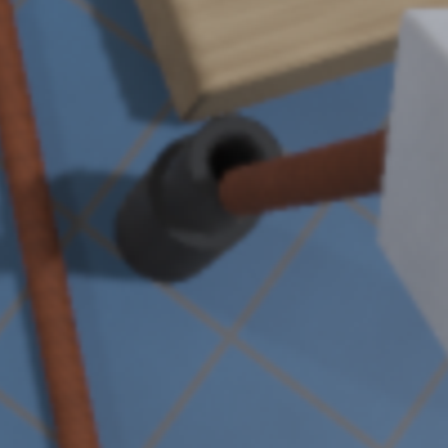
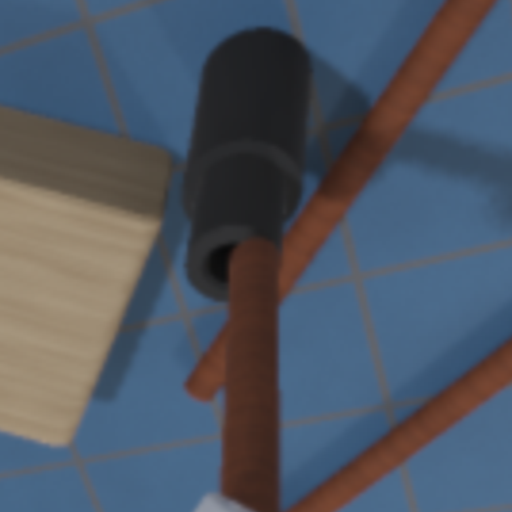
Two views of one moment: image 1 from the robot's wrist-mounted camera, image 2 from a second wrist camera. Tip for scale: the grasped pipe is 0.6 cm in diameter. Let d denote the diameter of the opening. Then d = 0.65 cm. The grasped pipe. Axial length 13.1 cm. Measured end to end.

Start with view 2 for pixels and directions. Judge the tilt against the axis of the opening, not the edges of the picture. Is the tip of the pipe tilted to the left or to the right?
The tip is tilted to the left.
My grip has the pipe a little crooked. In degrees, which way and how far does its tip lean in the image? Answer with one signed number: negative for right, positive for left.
2.1°
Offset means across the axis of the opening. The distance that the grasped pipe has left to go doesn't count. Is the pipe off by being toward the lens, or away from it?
Toward the lens, 4 mm.
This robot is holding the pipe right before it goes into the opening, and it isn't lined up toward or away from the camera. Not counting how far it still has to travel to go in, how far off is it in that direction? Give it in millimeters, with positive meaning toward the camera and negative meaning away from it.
+4 mm
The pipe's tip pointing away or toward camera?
away
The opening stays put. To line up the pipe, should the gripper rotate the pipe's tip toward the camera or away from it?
Rotate the tip 8.4° toward the camera.
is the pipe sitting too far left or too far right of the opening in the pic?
too far right
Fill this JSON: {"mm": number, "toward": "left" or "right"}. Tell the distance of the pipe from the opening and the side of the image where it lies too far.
{"mm": 3, "toward": "right"}
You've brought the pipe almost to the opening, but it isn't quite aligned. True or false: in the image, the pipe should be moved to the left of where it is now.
True
